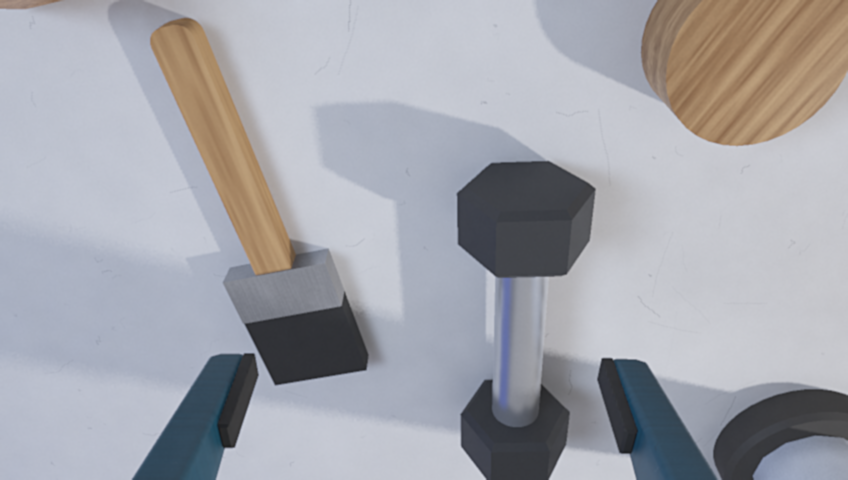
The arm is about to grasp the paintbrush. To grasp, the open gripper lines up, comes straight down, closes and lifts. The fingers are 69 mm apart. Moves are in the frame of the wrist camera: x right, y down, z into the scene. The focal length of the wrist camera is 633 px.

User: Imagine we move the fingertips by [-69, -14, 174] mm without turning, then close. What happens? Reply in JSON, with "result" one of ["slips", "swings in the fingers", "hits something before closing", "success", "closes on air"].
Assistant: {"result": "success"}

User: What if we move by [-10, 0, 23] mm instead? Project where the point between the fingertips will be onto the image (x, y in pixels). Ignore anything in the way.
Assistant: [384, 346]

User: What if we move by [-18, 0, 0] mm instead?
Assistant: [337, 365]
